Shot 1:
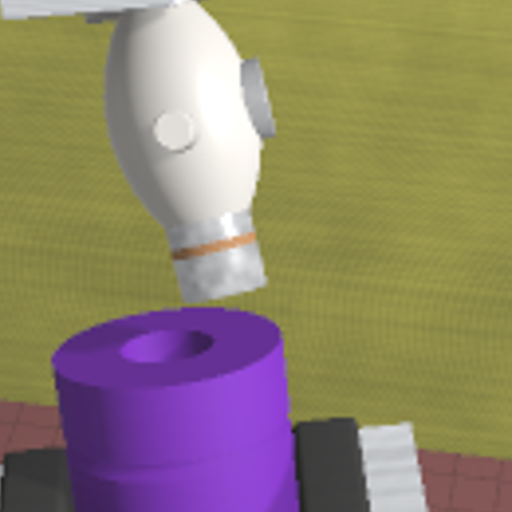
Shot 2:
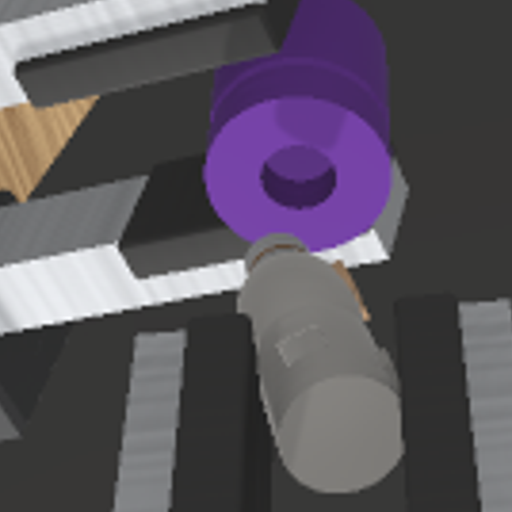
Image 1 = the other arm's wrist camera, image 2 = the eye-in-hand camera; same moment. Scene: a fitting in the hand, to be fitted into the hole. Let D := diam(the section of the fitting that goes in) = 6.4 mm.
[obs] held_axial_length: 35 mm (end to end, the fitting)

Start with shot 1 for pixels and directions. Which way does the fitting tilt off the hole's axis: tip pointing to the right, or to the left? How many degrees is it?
6.8° right
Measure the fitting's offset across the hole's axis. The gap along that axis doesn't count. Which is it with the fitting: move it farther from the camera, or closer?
Move it farther from the camera, 4.6 mm.
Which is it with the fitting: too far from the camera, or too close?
Too close to the camera, 4.6 mm.
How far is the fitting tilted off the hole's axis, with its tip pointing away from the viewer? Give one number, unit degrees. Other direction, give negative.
-14.6
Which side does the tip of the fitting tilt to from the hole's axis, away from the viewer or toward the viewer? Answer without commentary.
toward
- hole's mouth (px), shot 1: (167, 345)
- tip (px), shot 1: (225, 294)
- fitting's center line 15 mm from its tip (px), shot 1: (177, 94)
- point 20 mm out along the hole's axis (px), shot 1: (134, 90)
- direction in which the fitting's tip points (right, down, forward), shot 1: [0.23, 0.97, 0.13]
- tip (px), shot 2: (277, 262)
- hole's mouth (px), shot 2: (298, 177)
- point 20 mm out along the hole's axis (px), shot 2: (295, 302)
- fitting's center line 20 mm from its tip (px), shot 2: (311, 351)
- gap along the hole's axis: 5.1 mm
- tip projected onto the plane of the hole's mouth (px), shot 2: (278, 232)
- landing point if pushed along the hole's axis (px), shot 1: (232, 358)
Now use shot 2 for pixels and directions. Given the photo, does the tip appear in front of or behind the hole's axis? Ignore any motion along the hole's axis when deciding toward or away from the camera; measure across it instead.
behind
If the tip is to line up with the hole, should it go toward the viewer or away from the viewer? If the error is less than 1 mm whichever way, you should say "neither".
toward
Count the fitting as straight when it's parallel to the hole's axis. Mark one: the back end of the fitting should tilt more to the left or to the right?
left
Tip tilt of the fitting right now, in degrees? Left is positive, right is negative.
+9.6°
